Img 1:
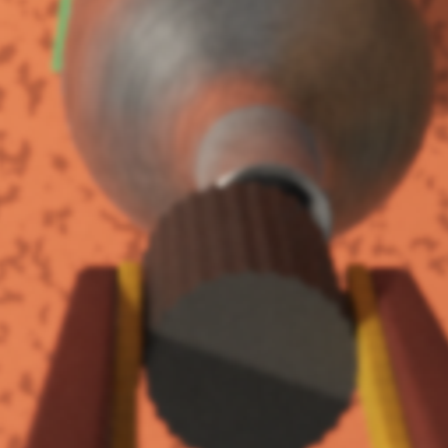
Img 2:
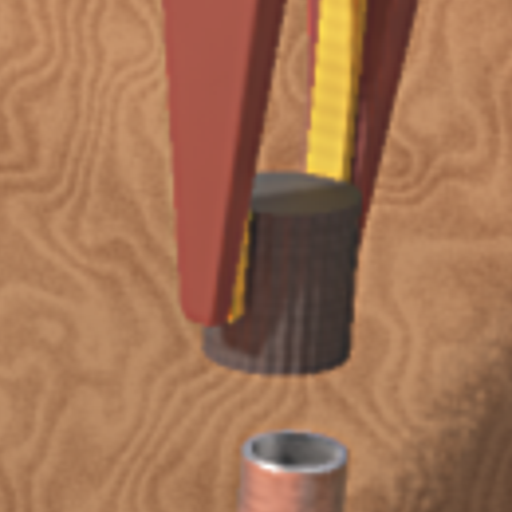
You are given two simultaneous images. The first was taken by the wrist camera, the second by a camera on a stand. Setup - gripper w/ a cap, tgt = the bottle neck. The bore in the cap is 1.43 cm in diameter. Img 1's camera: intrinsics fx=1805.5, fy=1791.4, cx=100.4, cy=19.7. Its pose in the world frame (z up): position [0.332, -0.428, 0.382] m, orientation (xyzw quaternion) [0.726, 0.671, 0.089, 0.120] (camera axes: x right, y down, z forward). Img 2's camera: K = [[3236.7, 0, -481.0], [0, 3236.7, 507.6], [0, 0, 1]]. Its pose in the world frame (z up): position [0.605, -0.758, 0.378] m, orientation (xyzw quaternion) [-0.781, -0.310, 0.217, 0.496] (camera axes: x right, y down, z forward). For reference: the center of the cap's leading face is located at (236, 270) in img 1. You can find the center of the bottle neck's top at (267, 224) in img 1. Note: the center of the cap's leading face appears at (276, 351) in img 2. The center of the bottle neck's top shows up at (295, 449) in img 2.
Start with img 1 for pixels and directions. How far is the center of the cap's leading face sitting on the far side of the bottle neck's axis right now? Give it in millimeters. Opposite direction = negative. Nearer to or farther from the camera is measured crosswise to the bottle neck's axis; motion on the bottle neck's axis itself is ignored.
-1.8

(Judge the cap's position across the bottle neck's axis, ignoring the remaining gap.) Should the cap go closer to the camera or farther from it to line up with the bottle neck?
Farther

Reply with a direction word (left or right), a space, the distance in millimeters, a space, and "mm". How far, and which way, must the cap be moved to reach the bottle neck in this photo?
right 3.5 mm

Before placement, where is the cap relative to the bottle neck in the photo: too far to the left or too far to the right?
It's too far to the left.
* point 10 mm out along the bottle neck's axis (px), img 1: (273, 265)
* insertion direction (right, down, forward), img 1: [0.03, -0.29, 0.96]
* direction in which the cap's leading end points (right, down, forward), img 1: [0.01, -0.27, 0.96]
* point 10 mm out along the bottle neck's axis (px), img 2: (301, 377)
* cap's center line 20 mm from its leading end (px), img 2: (286, 198)
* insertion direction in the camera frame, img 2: [0.03, 0.91, 0.41]
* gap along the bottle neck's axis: 14.1 mm
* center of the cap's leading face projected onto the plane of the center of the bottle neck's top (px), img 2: (268, 455)
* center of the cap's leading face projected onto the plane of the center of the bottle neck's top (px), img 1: (231, 211)

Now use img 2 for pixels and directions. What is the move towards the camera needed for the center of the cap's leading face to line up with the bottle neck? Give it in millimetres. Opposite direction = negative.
-2.2
